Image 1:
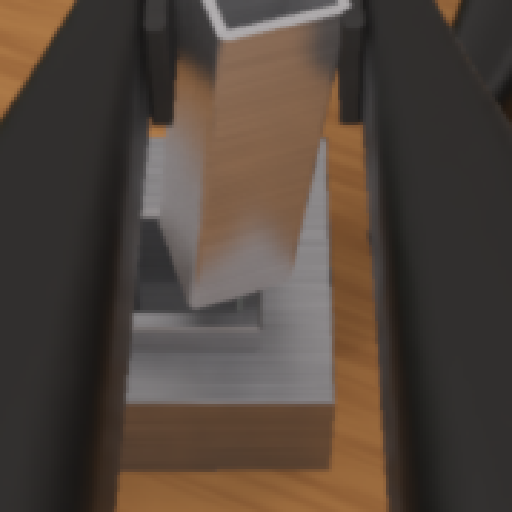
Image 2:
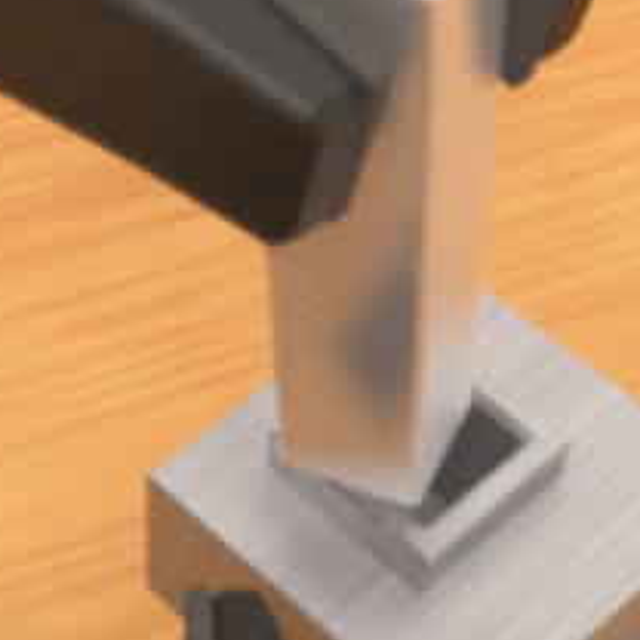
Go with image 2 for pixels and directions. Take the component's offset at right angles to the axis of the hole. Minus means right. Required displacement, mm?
-5 mm
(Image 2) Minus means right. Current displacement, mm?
5 mm
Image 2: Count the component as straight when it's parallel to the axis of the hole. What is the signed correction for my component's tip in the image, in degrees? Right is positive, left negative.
-5°
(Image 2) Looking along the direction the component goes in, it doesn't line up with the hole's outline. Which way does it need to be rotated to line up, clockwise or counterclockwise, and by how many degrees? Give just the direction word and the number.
clockwise 20
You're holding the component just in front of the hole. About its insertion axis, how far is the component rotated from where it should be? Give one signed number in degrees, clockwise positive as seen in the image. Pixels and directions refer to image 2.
-20°
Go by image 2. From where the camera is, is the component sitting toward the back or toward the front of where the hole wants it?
front
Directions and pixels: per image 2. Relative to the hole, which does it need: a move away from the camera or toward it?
away
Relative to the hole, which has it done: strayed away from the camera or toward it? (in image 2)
toward
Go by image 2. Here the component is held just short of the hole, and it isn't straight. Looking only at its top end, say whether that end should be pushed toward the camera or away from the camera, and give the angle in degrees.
Away from the camera, 2°
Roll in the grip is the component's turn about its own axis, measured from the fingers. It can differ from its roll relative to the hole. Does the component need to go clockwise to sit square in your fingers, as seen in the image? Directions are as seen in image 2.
Yes
